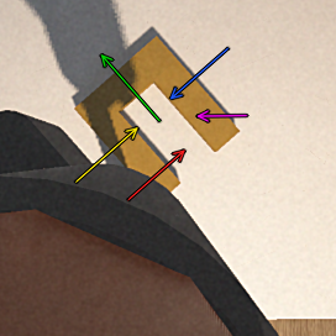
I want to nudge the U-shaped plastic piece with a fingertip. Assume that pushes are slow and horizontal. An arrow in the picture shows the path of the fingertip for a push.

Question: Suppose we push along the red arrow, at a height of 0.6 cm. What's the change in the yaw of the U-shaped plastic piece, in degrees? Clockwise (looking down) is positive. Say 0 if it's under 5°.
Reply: -29
